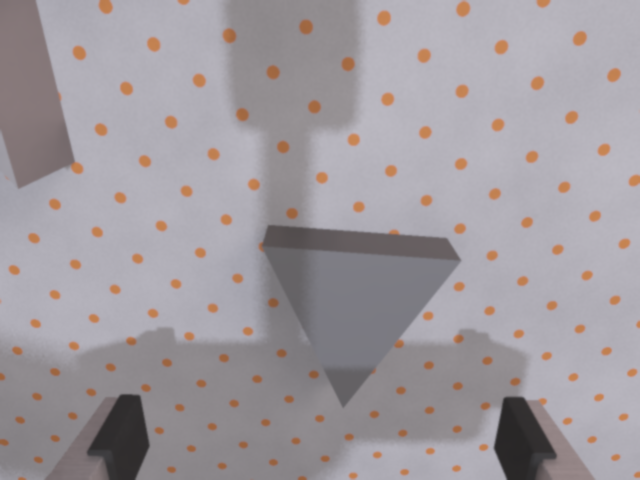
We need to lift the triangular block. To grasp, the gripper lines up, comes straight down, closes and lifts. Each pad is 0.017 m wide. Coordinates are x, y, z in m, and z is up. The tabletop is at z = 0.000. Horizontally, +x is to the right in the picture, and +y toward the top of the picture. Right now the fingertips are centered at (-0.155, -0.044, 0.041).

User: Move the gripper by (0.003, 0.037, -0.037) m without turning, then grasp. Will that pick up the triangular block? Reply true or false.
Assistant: true

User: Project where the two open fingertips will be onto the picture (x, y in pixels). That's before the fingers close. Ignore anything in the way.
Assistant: (178, 252) and (485, 254)

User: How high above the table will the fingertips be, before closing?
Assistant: 0.004 m

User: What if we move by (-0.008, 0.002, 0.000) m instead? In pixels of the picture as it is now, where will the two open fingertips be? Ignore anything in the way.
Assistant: (115, 415) and (468, 418)

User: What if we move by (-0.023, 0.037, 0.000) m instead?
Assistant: (36, 307) and (430, 310)

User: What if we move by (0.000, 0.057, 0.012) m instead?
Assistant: (88, 260) and (555, 262)

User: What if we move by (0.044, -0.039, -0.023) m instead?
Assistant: (305, 456) and (581, 458)

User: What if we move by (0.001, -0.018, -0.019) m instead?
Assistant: (177, 417) and (474, 419)
